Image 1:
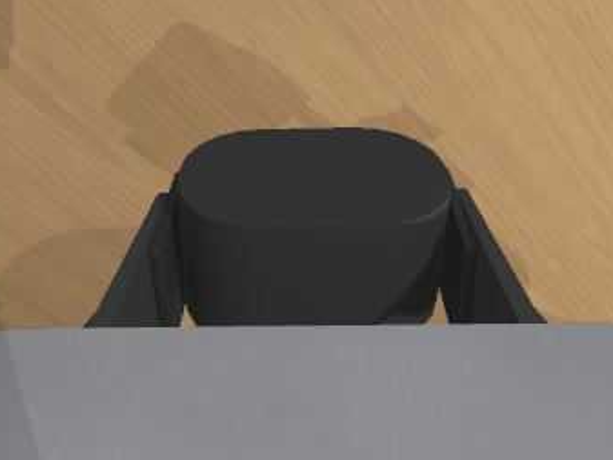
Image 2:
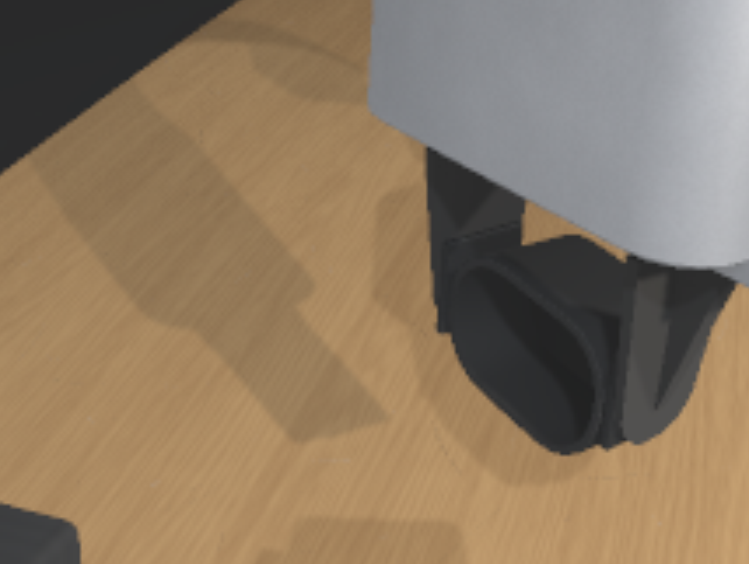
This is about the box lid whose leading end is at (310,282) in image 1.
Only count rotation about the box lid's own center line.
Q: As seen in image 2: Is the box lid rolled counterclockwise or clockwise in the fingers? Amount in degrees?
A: Clockwise, 5°
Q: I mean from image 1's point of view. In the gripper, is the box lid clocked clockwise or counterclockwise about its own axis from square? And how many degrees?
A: Counterclockwise, 5°
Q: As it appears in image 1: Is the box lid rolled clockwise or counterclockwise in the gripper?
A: Counterclockwise
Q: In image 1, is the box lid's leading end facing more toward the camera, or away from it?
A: Away
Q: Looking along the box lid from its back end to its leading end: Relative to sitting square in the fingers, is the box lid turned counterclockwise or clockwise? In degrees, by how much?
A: Counterclockwise, 5°
